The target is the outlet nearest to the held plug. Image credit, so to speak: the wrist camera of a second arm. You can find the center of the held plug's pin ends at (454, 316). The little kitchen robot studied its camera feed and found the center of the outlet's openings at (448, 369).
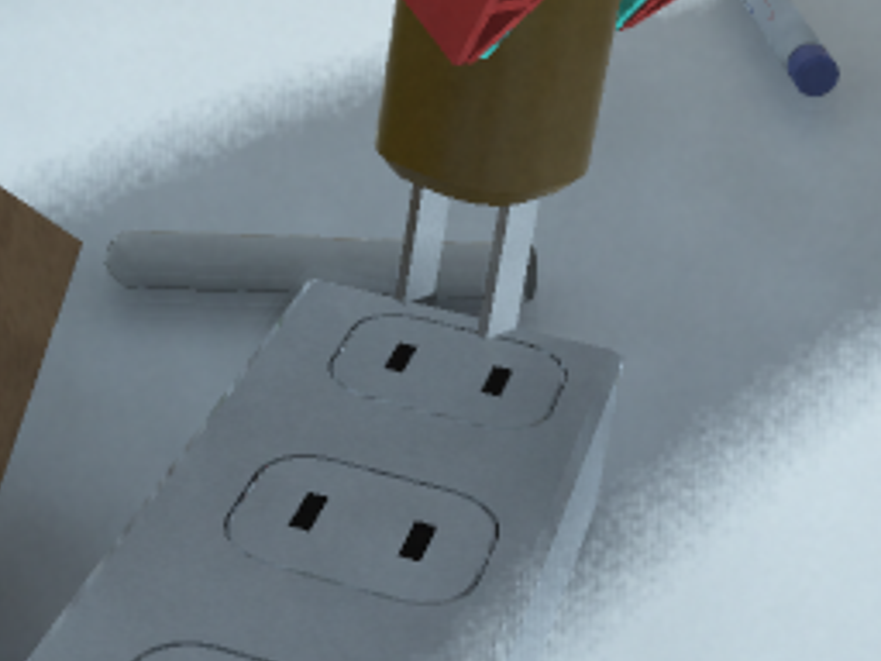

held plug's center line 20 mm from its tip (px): (480, 164)
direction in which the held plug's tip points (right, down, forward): [-0.12, 0.93, 0.35]
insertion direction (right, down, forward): [-0.08, 0.89, 0.45]
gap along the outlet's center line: 9.1 mm
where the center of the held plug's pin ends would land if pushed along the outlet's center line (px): (445, 378)
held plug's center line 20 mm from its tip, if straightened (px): (475, 170)

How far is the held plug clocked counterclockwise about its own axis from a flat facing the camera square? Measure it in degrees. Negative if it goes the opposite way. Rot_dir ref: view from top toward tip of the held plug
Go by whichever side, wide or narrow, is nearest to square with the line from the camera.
-32.7

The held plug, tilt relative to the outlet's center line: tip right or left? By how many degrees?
1.3° left

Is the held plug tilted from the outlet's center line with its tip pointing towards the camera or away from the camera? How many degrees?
6.2° towards

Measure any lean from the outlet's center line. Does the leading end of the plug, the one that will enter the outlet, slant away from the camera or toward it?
toward

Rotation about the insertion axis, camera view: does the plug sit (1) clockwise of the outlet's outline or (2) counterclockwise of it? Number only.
1

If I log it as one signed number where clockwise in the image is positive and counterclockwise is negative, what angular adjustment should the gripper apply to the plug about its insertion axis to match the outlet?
-22.9°

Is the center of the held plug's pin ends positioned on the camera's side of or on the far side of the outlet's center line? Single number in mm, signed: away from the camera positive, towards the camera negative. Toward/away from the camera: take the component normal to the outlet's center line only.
-2.6

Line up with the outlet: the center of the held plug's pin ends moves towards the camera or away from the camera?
away
